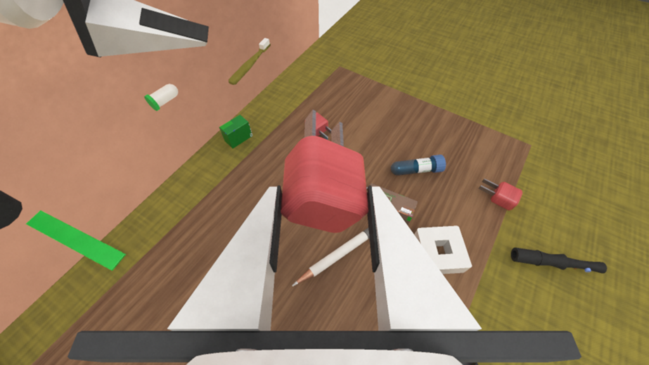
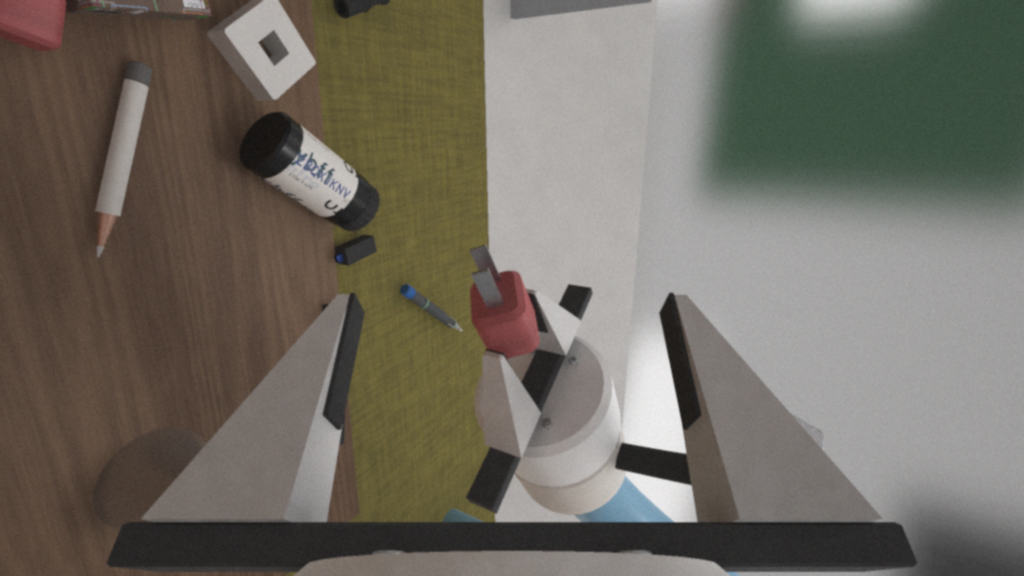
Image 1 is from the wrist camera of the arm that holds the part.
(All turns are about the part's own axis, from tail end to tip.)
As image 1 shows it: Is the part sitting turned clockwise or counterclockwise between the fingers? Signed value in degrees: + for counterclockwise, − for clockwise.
-32
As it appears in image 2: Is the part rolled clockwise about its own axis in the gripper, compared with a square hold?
no
